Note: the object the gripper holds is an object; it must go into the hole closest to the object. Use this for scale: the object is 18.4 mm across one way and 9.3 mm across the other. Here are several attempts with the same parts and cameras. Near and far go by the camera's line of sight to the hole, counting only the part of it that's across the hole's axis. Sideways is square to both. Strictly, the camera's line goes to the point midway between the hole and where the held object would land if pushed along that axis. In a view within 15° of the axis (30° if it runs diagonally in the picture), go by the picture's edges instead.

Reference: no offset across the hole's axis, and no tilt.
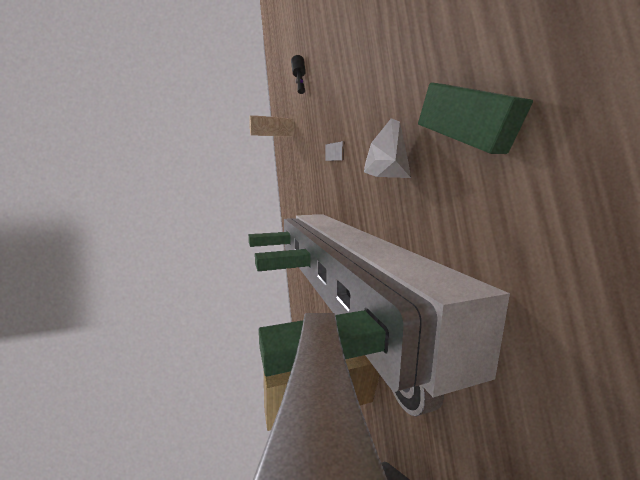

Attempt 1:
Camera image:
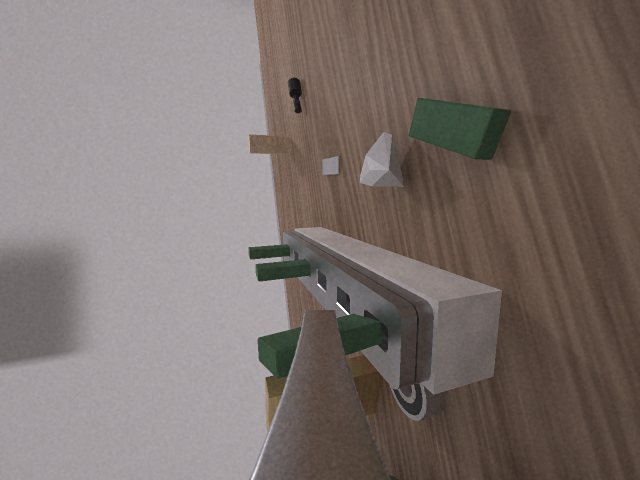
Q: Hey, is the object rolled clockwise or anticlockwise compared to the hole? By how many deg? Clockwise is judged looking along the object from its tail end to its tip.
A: 11° anticlockwise

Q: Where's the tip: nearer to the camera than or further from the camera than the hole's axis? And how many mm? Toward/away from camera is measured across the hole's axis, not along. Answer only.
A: 2.4 mm further

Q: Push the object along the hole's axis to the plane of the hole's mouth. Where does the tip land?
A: (371, 326)

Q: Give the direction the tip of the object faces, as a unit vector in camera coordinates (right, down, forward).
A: [0.85, -0.06, 0.53]

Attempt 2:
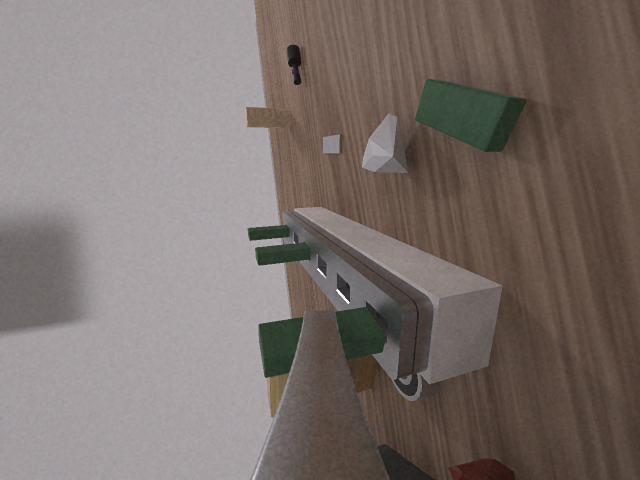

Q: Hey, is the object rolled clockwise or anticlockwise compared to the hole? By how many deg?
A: 11° clockwise

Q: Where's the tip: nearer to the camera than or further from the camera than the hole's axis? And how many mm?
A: 4.2 mm nearer

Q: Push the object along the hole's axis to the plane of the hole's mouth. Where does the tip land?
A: (380, 326)

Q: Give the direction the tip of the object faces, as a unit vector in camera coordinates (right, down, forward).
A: [0.95, -0.07, 0.30]

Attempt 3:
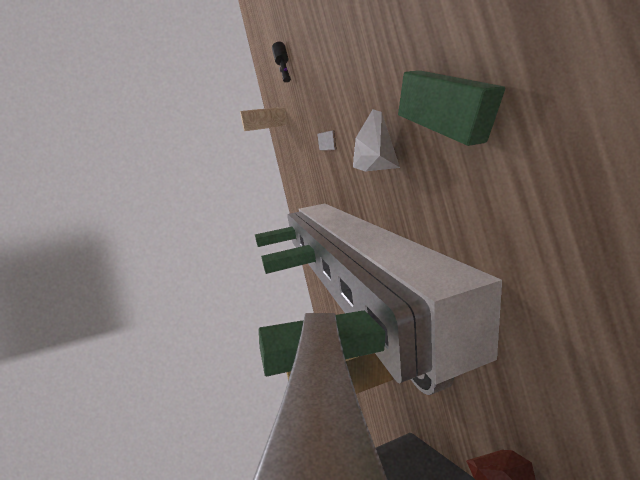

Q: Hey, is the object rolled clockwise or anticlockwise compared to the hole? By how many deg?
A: 2° anticlockwise

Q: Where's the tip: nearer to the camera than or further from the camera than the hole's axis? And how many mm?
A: 5.6 mm nearer

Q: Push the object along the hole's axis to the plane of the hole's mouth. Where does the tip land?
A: (381, 326)

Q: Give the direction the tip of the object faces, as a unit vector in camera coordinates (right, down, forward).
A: [0.95, -0.07, 0.30]

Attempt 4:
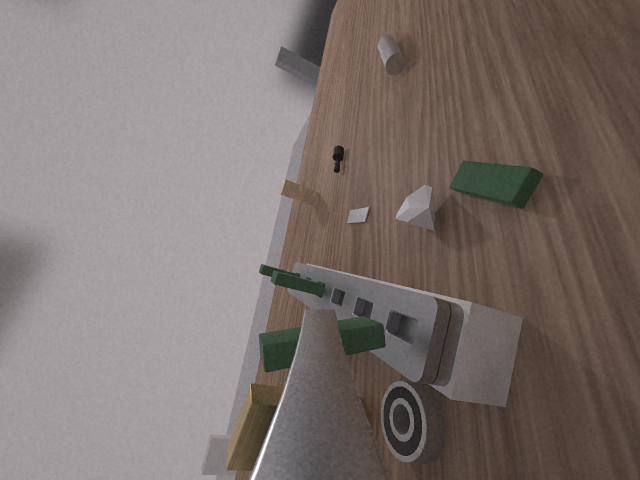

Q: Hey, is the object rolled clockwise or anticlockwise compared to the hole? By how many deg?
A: 4° anticlockwise

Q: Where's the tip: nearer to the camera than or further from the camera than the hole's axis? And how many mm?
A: 2.9 mm nearer

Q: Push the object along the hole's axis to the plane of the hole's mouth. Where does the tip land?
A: (403, 336)

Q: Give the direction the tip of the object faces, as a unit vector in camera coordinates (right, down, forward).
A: [0.95, -0.07, 0.30]

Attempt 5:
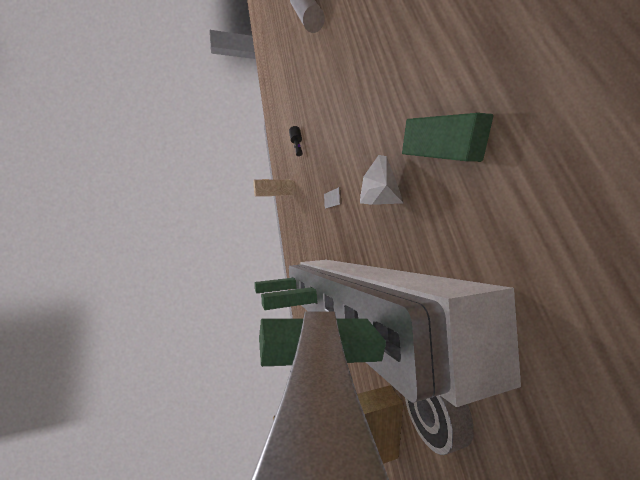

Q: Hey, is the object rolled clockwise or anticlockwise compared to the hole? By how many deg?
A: 14° clockwise

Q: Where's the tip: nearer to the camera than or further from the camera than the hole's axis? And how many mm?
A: 2.7 mm further

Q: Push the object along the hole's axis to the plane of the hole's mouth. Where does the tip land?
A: (382, 337)

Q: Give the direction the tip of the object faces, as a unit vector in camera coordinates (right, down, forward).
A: [0.96, 0.08, 0.27]

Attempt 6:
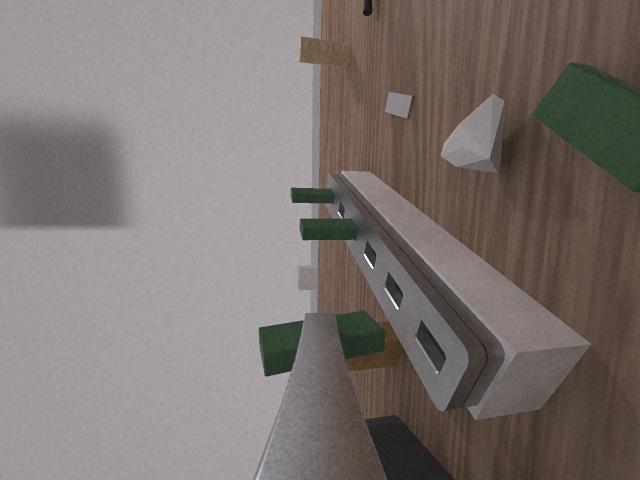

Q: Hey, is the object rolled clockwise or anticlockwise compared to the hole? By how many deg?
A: 16° anticlockwise

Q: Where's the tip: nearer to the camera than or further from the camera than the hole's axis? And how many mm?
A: 3.9 mm further

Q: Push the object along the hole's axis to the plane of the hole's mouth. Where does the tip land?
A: (419, 325)

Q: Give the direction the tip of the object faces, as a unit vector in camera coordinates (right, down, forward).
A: [0.95, -0.07, 0.30]

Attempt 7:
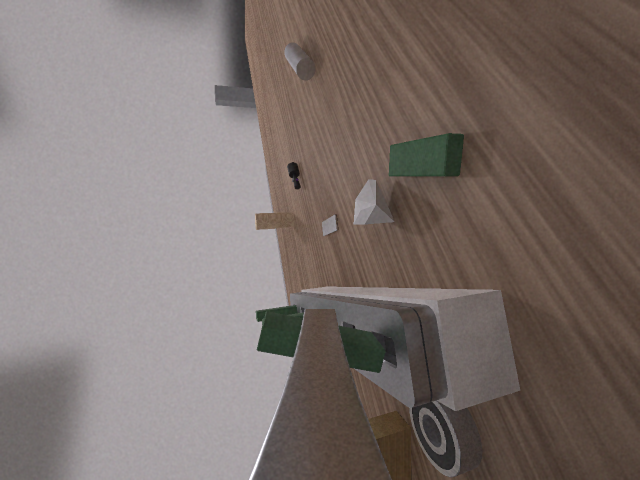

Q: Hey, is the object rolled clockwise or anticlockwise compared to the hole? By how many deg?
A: 13° clockwise

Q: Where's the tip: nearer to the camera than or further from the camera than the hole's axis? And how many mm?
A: 2.2 mm nearer

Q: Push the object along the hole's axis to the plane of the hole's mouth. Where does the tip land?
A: (384, 349)

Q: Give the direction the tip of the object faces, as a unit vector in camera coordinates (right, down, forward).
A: [0.96, 0.23, 0.13]
